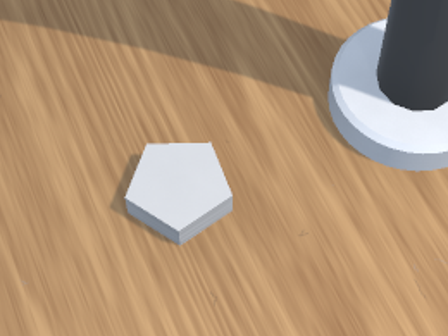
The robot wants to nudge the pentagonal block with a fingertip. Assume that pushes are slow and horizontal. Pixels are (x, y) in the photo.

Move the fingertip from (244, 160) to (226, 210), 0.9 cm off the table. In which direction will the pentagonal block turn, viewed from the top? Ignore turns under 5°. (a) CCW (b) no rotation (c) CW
c
